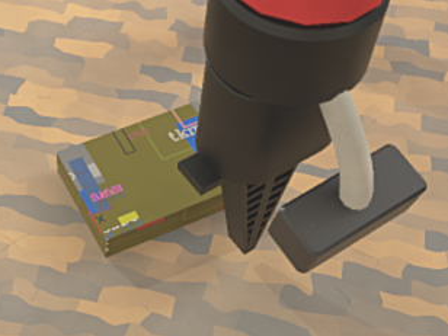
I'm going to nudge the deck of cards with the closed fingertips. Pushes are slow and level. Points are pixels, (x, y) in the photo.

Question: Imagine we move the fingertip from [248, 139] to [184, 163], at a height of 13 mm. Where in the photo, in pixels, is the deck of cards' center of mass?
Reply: [153, 175]

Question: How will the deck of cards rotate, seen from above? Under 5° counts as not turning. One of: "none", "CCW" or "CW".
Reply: none
